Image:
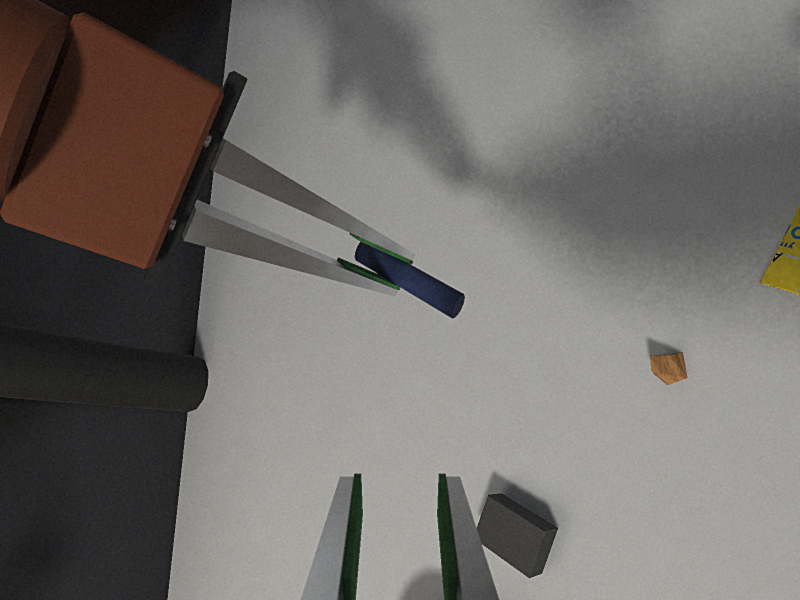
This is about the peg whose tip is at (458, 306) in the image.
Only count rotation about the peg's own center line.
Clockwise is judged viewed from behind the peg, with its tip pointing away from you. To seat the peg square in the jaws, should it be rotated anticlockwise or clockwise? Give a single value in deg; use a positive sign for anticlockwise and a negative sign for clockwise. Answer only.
7
